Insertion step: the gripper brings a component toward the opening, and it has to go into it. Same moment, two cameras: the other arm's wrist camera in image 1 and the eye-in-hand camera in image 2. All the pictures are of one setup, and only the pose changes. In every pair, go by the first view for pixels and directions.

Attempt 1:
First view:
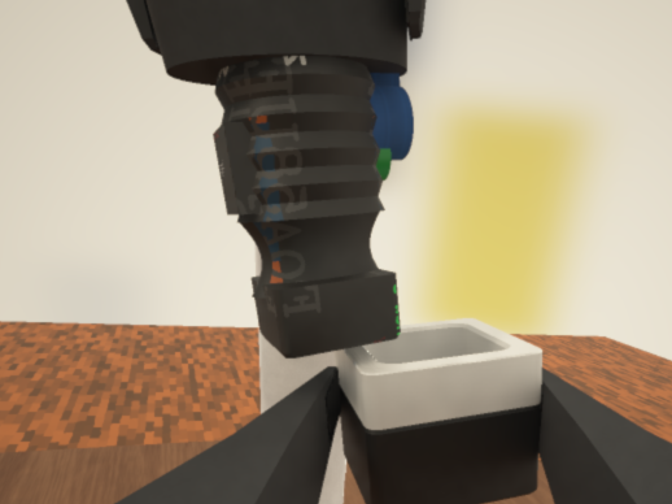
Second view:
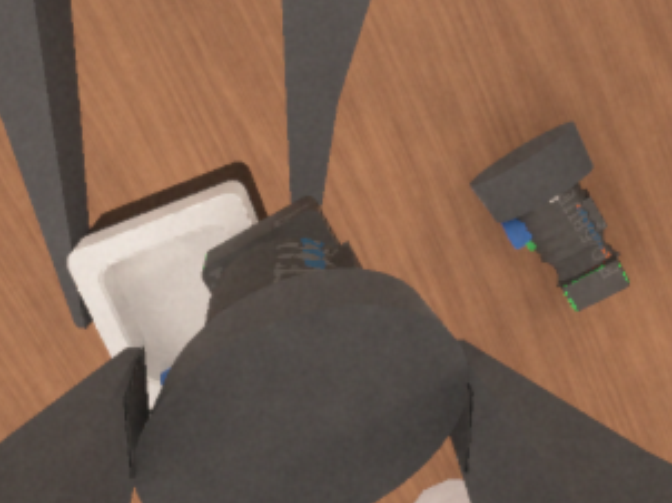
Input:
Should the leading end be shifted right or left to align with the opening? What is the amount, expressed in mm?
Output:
right, 27.0 mm
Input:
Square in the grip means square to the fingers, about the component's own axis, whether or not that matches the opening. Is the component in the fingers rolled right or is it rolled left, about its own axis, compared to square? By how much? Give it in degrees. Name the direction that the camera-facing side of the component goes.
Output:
right, 28°
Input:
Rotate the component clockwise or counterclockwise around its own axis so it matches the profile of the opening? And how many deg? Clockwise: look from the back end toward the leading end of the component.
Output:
clockwise, 9°
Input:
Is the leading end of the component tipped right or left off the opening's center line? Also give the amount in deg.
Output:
right, 2°
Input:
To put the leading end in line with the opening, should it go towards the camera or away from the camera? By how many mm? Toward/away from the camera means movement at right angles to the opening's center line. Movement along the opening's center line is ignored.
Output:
away, 6.9 mm
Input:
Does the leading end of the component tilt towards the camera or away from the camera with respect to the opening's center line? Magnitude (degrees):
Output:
away, 1°
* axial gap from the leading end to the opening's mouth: 4.4 mm

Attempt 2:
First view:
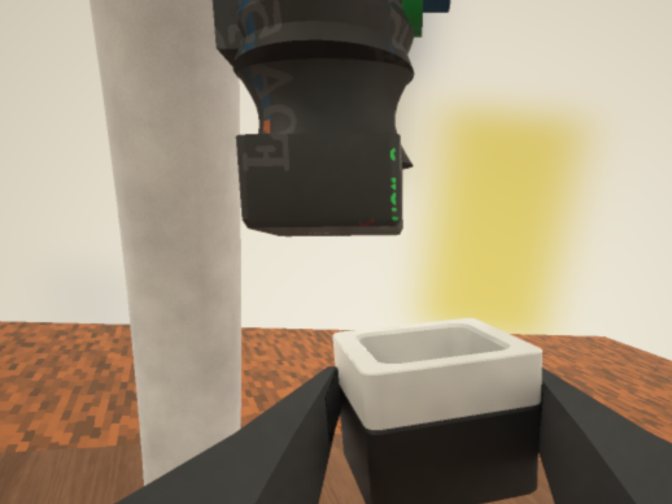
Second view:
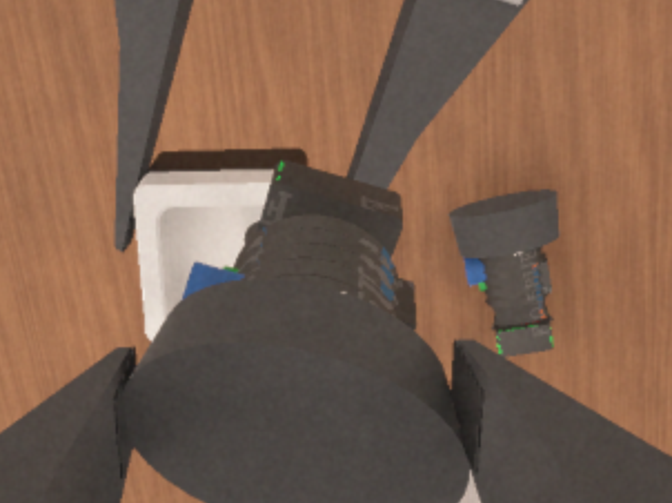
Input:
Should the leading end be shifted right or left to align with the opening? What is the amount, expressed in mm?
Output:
right, 21.8 mm
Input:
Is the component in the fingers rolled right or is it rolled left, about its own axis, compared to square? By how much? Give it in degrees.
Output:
left, 16°
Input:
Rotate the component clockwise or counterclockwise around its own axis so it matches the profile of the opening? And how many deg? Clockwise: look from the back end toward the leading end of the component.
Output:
counterclockwise, 17°
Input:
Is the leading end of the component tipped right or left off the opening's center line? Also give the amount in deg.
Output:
left, 2°
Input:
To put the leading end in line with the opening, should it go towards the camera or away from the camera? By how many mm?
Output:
away, 26.2 mm
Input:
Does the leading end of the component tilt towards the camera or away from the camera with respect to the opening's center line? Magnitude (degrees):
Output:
towards, 6°
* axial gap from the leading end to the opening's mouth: 31.6 mm
